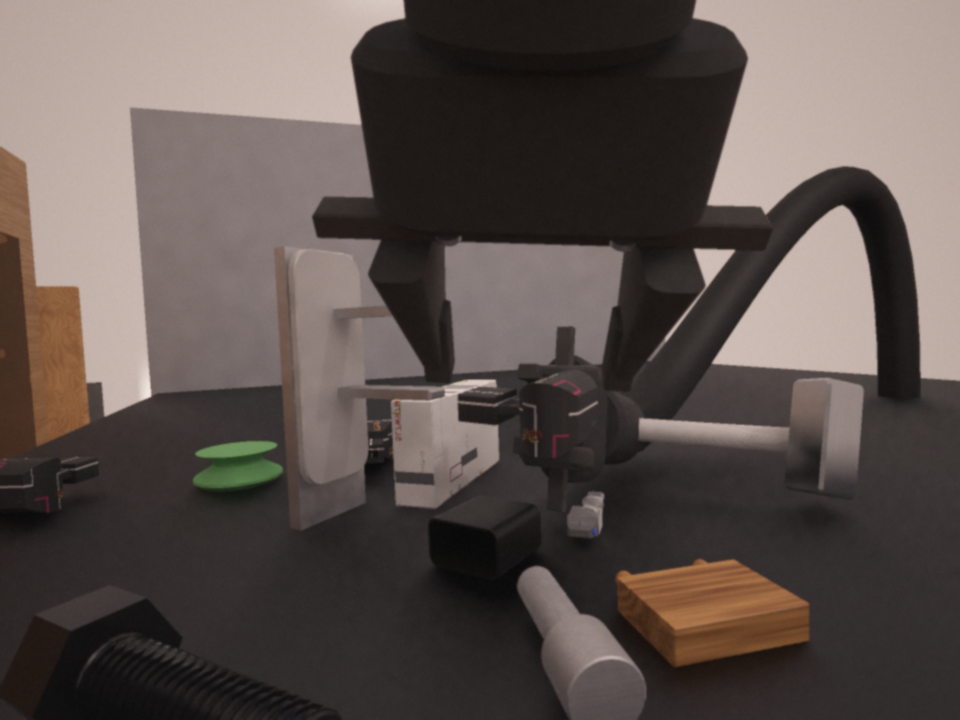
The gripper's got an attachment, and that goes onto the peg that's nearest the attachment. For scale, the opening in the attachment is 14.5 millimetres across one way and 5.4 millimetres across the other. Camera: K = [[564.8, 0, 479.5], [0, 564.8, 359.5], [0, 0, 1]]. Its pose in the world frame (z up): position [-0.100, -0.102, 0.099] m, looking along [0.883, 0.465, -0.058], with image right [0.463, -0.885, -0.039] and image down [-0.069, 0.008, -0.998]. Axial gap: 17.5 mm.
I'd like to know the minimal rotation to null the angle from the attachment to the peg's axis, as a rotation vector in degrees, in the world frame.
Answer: [-3, 0, 0]
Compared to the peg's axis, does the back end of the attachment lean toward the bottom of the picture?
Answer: Yes
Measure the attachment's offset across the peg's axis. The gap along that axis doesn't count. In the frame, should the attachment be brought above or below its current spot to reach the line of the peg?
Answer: Above
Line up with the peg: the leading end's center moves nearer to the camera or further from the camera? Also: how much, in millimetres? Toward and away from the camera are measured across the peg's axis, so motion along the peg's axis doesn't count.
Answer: Nearer, 0.8 mm
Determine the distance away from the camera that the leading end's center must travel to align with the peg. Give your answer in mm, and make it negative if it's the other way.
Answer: -0.8
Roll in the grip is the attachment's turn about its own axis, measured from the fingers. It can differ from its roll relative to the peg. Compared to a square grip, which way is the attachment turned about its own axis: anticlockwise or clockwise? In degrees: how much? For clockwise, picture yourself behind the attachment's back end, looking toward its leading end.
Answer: Anticlockwise, 17.1 deg
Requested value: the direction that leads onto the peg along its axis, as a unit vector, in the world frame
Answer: [0.04, 1.00, 0.00]
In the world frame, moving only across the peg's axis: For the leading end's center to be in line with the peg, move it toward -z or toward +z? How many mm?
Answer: +z, 4.2 mm
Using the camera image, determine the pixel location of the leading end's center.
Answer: x=469, y=403
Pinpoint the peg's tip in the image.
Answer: x=438, y=393
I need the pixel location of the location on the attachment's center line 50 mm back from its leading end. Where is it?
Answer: x=569, y=412
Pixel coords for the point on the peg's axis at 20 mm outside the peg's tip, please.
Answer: x=473, y=394
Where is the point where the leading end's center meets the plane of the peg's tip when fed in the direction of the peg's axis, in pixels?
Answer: x=439, y=402
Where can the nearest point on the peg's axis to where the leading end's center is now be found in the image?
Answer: x=469, y=394
